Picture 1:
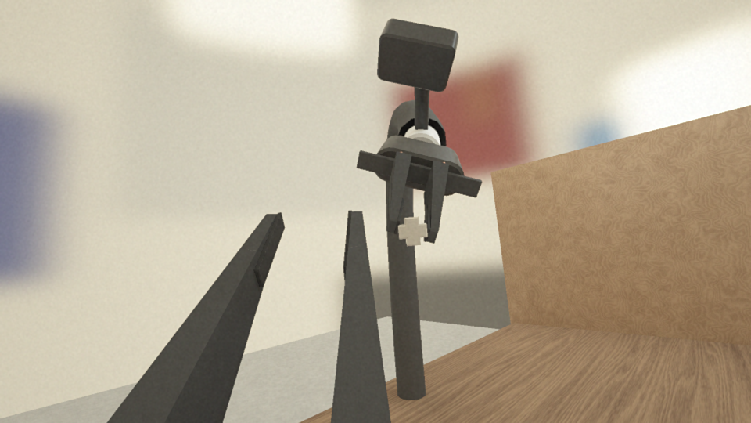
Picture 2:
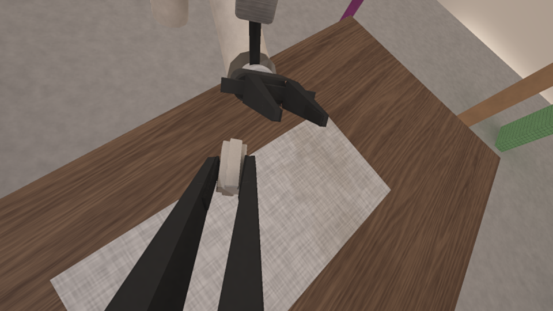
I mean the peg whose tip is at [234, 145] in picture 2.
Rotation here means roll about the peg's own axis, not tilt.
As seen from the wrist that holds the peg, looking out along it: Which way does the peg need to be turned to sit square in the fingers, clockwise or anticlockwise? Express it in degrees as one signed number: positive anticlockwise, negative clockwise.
19
